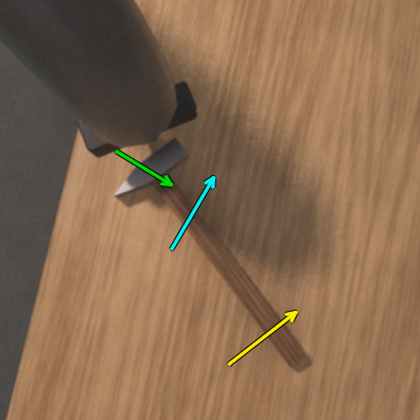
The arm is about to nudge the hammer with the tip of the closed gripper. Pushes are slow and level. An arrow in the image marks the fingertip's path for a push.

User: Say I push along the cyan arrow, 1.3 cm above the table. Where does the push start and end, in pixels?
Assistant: From (171, 248) to (213, 177)

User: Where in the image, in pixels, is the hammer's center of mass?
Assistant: (166, 182)

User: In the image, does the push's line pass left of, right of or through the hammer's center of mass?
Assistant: Right of it

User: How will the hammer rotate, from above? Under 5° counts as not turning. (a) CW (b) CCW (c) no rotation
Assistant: b
